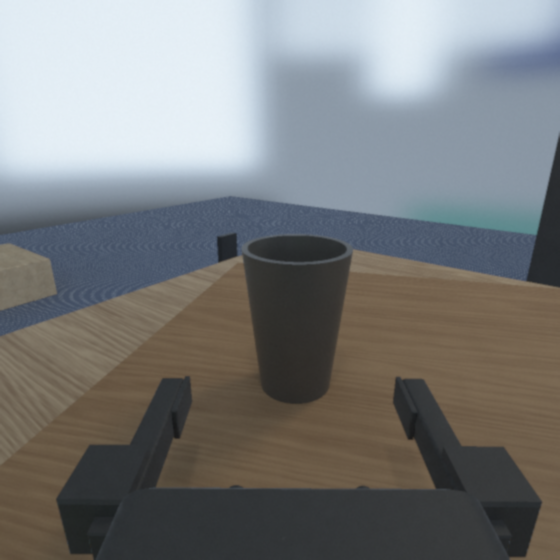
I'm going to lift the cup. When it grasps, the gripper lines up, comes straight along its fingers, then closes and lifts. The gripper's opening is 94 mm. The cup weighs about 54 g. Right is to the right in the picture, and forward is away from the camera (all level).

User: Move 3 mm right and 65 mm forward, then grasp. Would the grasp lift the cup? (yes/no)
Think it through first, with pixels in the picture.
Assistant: Open fingertips: [218, 325] and [371, 326]
Their height above the table: 45 mm
Way in: clear.
The fingers overlap it by 22 mm from their tips.
Width at the pads: 53 mm
Once gripped, the pads press on it about 10° from head-on.
Weight: about 54 g
Center of mass: [295, 321]
The pads can hold that.
Answer: yes

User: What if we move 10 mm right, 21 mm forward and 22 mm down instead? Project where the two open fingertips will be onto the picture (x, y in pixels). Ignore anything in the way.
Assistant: [222, 399] and [399, 400]

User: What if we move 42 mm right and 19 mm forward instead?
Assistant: [282, 365] and [467, 366]

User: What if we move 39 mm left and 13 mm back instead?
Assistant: [95, 406] and [312, 407]
